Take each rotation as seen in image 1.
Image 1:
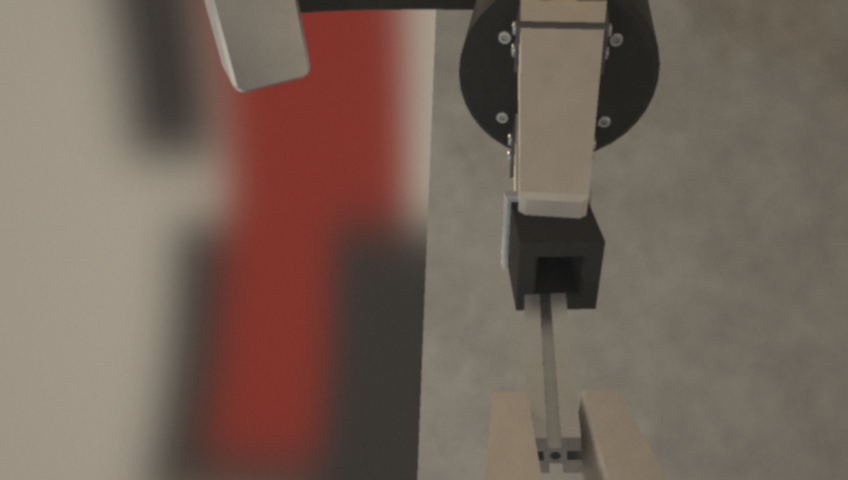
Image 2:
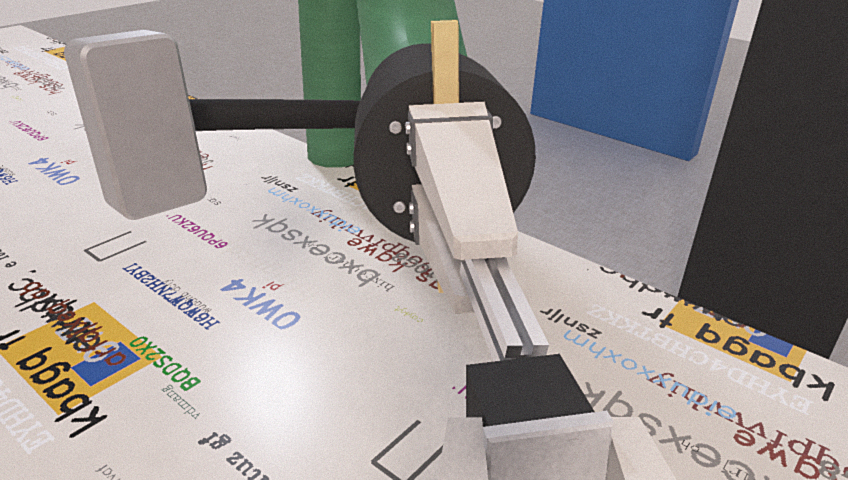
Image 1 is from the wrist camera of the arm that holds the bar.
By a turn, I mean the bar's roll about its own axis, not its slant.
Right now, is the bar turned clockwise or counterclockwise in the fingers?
Counterclockwise
